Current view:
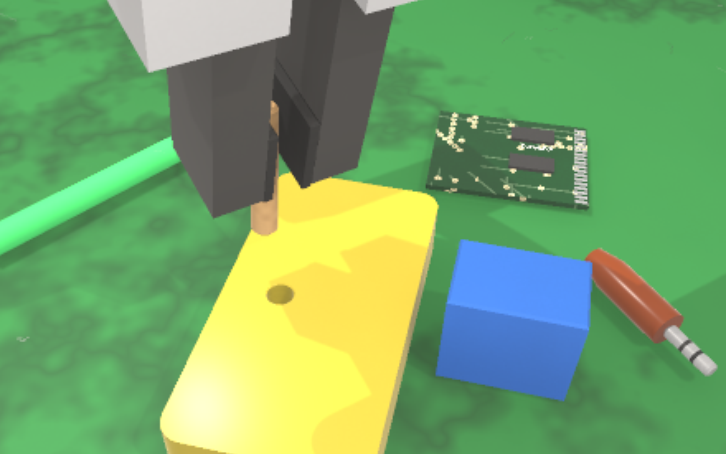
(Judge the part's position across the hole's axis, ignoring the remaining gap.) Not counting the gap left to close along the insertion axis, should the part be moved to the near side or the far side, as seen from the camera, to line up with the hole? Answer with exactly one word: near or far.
near
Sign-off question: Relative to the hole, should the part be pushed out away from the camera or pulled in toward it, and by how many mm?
In toward the camera, 4 mm
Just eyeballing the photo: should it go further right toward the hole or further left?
It should go further right.
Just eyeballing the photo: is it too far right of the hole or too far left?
It's too far left.
